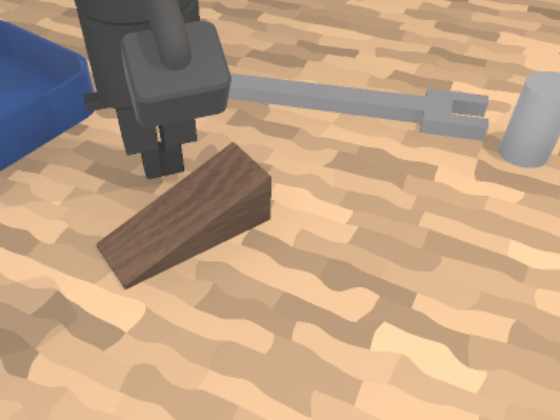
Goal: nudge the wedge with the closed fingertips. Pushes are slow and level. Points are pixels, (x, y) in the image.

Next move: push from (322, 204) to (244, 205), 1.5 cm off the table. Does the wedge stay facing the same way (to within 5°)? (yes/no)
yes
